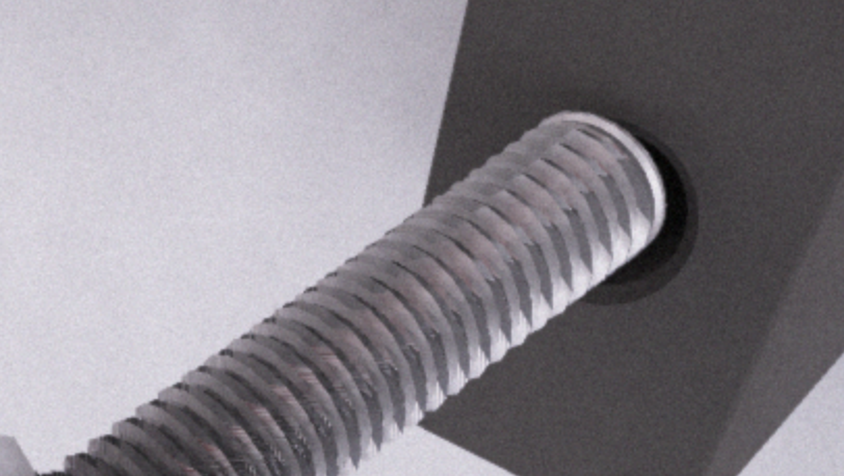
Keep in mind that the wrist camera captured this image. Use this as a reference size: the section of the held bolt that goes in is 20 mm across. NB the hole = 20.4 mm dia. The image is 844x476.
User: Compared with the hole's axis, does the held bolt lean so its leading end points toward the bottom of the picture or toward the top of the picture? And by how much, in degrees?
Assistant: Up, 17°
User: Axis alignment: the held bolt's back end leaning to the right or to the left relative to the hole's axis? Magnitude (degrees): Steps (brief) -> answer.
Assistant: Leading end at (597, 182)
50 mm back along its center line: (290, 408)
If it were straight, that would be at (363, 338)
The difference has a component of 79.9 px to the left
At about 8.89 px/mm, that's 79.9 / 8.89 = 9.0 mm
Its back end leans asin(9.0 / 50) = 10° that way, so its leading end points to the right
So: Left, 10°
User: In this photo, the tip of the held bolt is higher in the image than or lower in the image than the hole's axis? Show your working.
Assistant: Leading end at (597, 182), hole at (596, 213)
Gap along the axis ≈ 3.1 mm
Pushed straight in, it lands at (608, 174)
Its miss has a component of 41.4 px toward the top of the picture
Scale that way ≈ 7.77 px/mm
Offset = 41.4 / 7.77 = 5.3 mm
So: Higher
